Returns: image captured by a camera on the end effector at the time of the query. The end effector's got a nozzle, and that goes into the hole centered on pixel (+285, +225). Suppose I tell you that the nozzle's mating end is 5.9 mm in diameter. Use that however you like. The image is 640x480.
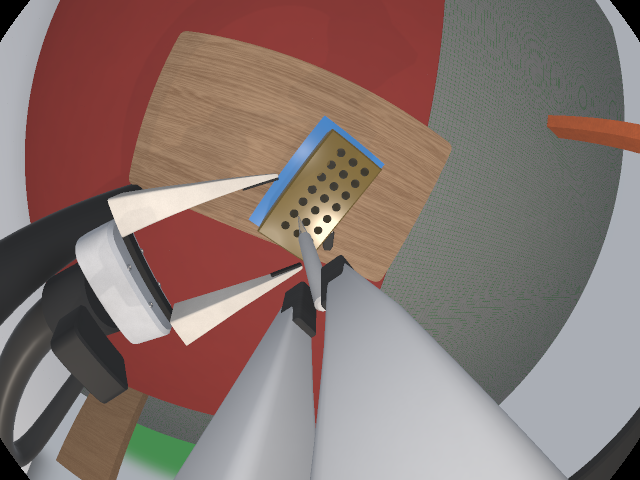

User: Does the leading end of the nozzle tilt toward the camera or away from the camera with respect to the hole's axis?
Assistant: Toward
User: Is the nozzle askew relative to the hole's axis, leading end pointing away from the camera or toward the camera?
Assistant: Toward
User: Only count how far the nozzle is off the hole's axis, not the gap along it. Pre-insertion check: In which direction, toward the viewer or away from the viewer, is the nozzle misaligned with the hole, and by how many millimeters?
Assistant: Toward the viewer, 9.7 mm
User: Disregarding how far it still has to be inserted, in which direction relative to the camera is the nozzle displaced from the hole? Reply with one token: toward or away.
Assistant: toward
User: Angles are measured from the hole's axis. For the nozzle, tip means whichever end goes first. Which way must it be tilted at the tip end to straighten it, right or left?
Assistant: right
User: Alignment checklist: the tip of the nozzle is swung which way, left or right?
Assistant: left
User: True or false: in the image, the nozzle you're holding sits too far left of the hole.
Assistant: False
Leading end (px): [298, 216]
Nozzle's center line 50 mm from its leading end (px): [306, 245]
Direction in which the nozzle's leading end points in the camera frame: [-0.18, -0.41, 0.89]
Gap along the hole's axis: 4.5 mm
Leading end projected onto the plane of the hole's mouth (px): [298, 215]
